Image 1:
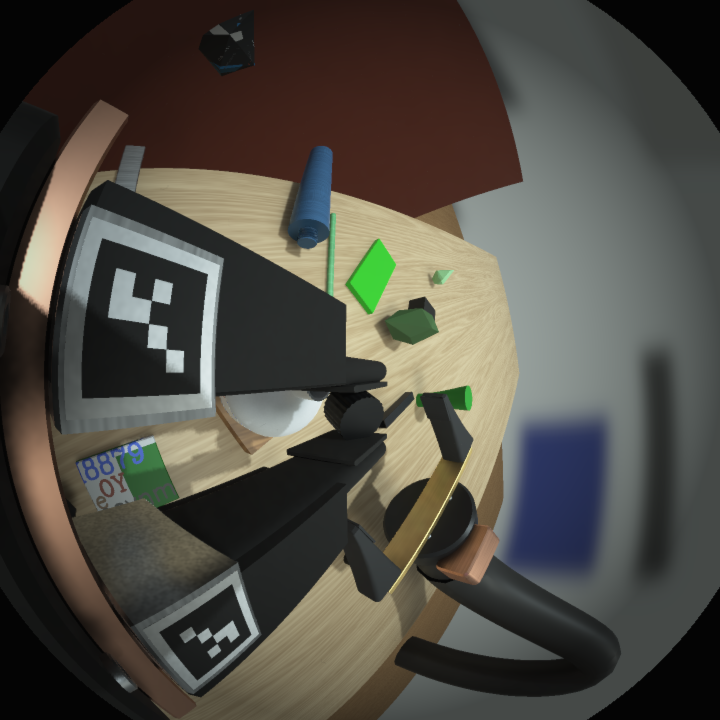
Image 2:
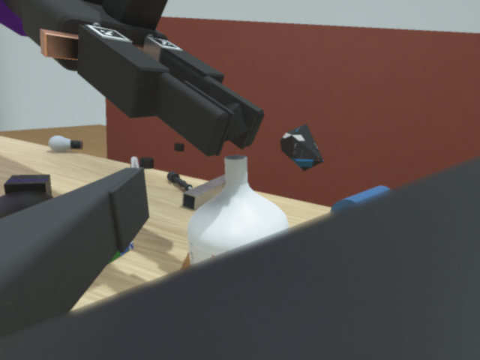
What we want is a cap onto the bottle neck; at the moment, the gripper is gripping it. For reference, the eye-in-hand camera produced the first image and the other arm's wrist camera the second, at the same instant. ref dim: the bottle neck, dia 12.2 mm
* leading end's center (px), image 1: (345, 404)
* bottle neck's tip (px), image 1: (319, 386)
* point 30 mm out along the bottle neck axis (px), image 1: (371, 390)
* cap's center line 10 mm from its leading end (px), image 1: (359, 417)
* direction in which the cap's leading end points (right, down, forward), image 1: [-0.53, -0.32, 0.79]
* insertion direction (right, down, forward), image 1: [-0.67, 0.04, 0.74]
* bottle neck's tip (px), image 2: (235, 157)
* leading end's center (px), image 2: (231, 133)
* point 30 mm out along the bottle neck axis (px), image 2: (233, 99)
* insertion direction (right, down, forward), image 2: [0.03, 0.96, 0.28]
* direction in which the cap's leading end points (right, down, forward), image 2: [0.34, 0.82, 0.46]
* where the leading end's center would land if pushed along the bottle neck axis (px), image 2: (232, 159)
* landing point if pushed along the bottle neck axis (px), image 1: (324, 401)
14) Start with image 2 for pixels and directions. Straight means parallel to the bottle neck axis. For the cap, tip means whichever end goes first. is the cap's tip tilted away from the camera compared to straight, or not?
yes
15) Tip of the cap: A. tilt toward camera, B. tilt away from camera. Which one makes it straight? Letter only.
A
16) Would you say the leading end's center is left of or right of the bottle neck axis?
left
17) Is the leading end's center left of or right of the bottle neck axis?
left
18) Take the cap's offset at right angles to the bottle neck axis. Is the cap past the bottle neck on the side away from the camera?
No
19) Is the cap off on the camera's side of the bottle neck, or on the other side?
the camera's side
